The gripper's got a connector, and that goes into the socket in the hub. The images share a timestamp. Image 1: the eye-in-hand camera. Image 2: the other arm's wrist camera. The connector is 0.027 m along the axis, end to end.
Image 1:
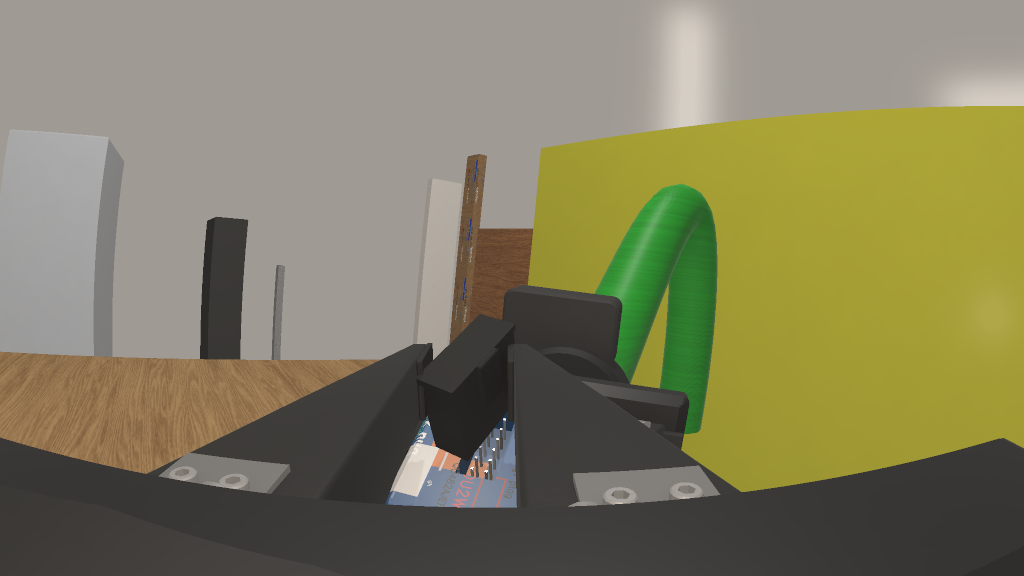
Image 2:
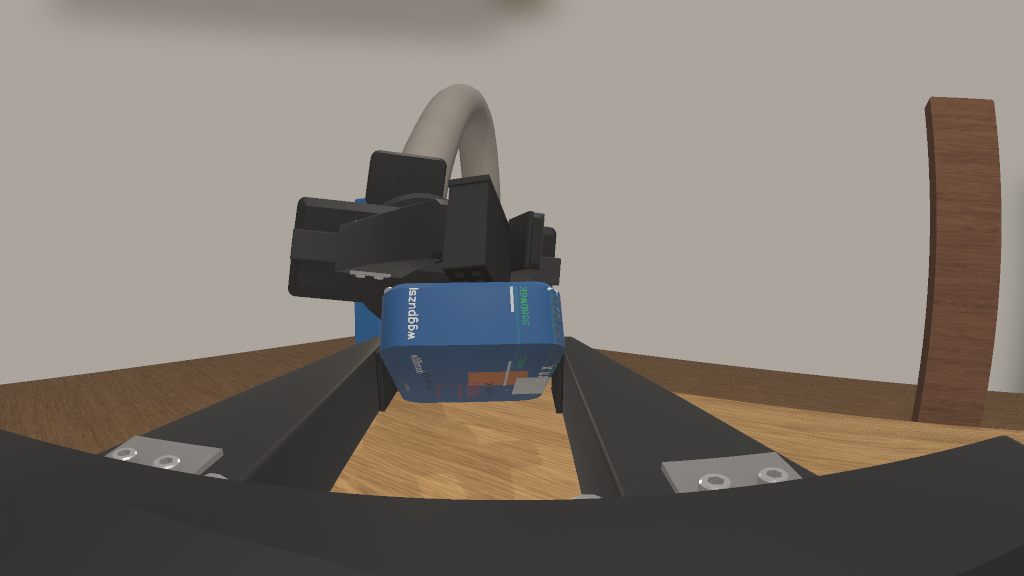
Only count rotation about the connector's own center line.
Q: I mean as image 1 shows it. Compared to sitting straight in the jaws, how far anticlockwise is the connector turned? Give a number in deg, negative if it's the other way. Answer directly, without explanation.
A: -31
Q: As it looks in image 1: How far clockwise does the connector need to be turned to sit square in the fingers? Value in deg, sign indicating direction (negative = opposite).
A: -31
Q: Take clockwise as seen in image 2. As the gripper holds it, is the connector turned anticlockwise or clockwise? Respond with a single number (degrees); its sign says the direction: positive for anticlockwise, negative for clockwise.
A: 31
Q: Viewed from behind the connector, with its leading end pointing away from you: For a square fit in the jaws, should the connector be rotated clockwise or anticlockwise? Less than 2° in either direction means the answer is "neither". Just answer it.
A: anticlockwise
